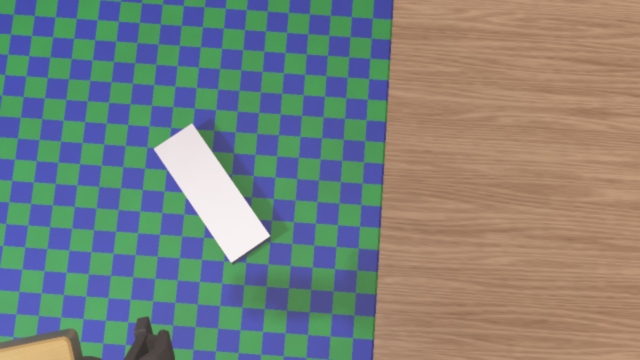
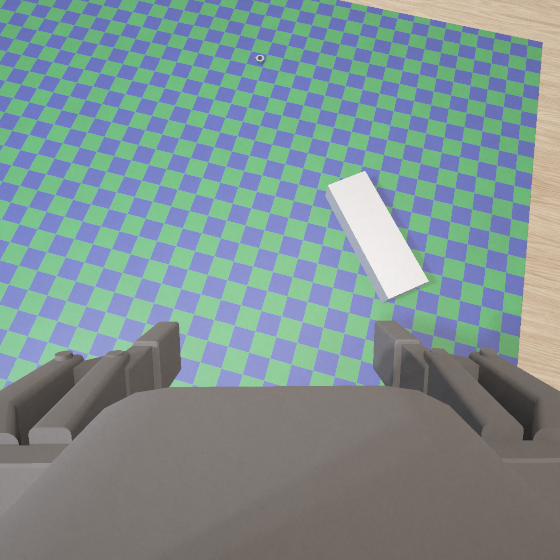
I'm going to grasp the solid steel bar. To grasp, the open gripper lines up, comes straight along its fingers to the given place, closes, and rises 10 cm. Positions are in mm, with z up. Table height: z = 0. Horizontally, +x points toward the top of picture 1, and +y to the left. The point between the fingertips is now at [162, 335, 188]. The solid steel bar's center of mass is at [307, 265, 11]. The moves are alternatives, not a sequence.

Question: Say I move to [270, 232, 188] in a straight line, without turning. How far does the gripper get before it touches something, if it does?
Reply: All the way

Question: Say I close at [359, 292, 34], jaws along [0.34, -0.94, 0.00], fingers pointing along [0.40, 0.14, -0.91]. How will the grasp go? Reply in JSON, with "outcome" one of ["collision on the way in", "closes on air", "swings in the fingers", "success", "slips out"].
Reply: {"outcome": "closes on air"}

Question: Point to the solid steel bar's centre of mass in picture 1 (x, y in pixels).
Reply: [212, 194]

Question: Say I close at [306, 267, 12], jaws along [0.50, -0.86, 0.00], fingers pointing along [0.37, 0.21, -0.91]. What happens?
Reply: It's held firmly, and lifts cleanly.

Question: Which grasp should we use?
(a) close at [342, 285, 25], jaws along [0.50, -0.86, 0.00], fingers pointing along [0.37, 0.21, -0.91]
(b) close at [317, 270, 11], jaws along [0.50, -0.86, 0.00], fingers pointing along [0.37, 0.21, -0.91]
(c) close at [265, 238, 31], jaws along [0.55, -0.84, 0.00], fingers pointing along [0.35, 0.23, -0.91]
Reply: (b)

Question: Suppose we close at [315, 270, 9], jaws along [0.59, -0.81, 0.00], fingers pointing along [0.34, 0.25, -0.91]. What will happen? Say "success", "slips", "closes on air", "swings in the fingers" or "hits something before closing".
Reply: success

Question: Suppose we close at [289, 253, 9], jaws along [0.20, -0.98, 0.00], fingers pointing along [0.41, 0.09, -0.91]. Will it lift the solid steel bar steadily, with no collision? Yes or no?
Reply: No

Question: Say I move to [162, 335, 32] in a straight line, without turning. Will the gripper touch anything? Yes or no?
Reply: No

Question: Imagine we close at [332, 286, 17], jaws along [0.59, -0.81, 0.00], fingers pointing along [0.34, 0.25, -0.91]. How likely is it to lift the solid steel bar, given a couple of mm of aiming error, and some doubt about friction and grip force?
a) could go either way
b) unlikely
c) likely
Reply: a

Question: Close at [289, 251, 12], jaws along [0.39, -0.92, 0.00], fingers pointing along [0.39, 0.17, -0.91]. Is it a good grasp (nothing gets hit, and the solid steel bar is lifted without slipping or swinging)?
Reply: No

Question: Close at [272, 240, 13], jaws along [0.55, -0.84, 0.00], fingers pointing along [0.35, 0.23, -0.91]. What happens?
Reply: It swings in the fingers, since they grip too far from its center of mass.
